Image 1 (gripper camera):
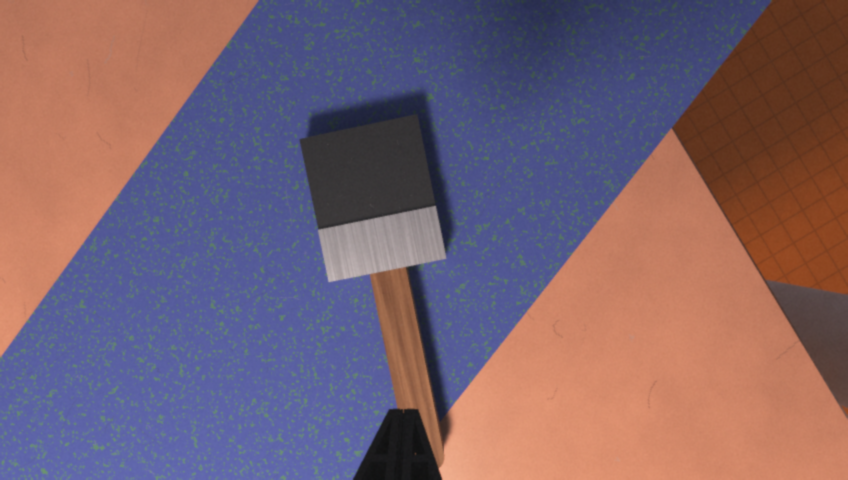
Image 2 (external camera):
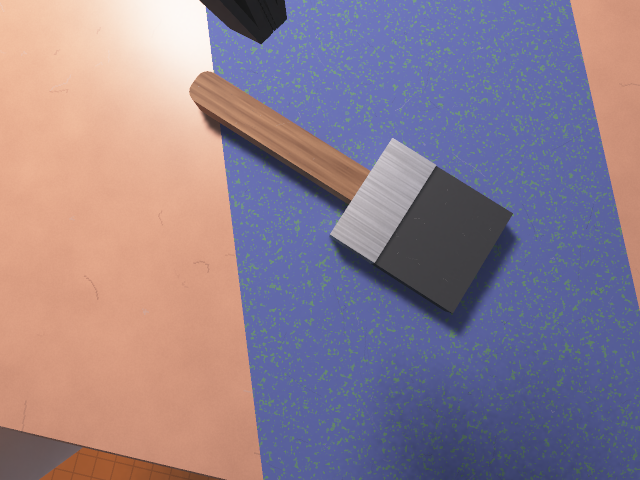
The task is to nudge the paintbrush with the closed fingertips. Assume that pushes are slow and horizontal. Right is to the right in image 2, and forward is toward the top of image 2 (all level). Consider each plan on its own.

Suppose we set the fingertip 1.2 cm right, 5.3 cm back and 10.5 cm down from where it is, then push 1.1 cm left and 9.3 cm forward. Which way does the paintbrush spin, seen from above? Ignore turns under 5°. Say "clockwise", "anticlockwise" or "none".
clockwise

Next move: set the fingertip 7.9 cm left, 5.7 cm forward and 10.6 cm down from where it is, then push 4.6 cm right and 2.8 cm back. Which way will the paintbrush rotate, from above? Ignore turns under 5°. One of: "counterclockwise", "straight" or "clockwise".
straight

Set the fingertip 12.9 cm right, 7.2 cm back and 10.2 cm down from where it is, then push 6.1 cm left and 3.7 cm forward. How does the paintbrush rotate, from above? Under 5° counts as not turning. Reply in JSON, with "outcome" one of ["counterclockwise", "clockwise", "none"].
{"outcome": "none"}
